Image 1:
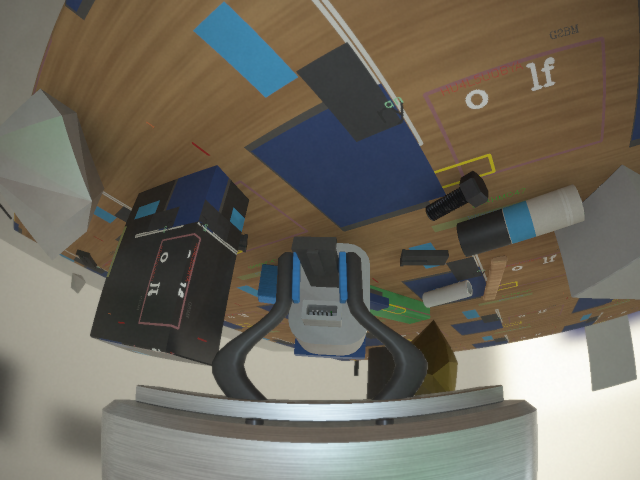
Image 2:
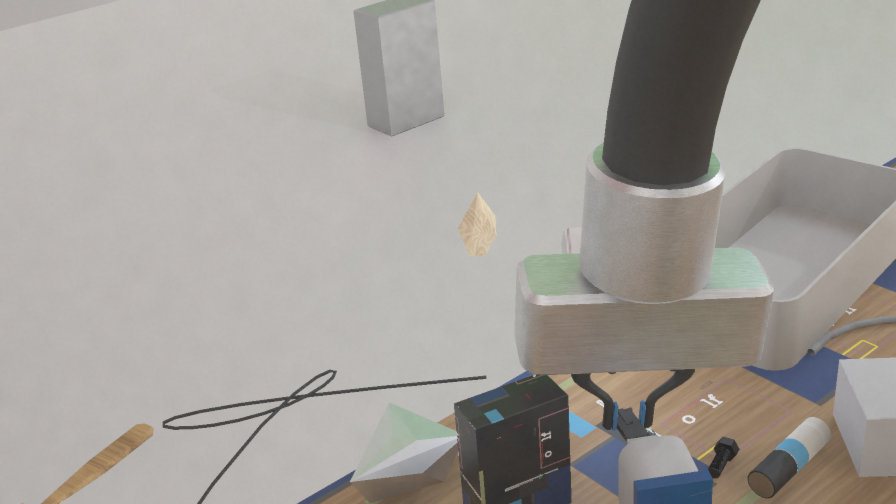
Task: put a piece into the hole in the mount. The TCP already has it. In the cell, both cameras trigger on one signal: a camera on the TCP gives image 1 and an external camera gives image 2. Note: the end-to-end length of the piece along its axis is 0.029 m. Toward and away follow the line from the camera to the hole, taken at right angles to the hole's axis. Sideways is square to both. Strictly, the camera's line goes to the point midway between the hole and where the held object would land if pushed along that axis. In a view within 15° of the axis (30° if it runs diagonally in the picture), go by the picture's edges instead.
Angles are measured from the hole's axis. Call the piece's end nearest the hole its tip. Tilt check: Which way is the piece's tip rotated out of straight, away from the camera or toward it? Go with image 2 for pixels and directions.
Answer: The tip is rotated 2° toward the camera.

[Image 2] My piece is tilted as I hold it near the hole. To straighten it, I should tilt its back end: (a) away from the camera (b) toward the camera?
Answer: b

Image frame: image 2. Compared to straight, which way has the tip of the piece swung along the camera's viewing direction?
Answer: Toward the camera

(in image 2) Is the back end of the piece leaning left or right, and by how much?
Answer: Left, 8°

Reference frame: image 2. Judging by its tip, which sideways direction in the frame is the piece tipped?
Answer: Right

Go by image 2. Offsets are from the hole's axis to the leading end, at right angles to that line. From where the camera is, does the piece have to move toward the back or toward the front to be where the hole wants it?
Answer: front

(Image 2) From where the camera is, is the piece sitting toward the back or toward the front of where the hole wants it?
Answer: back
